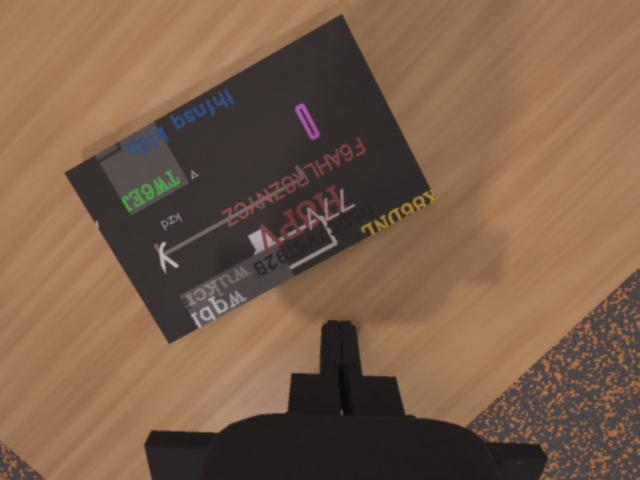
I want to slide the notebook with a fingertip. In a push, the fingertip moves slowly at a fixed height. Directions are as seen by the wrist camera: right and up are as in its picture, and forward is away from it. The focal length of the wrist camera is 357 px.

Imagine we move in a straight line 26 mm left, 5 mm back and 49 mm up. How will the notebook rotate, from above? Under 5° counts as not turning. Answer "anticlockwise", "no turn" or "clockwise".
no turn
